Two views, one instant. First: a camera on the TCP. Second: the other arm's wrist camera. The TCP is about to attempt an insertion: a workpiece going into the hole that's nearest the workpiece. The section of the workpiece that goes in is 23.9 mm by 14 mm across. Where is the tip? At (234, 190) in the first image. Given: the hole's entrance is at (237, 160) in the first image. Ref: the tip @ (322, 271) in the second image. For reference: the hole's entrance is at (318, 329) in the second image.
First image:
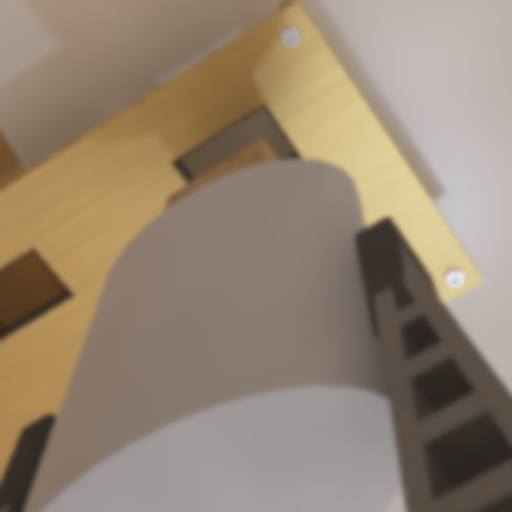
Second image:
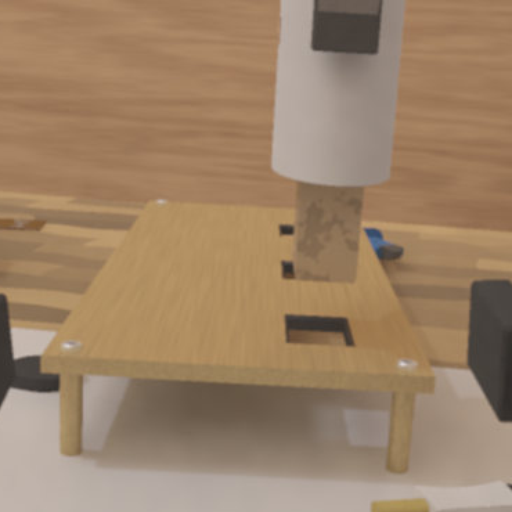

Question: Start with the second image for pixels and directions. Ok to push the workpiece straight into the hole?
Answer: Yes. It's lined up and straight, so guide it straight in.
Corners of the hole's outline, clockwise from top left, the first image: (175, 163), (263, 109), (298, 157), (211, 209)
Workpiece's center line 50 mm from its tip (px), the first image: (219, 346)
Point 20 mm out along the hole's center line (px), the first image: (233, 202)
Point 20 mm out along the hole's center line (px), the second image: (324, 248)
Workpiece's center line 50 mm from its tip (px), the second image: (338, 54)
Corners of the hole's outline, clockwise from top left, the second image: (287, 315), (343, 318), (351, 345), (289, 342)
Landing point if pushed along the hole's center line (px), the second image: (318, 329)
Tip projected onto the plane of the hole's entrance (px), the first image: (237, 160)
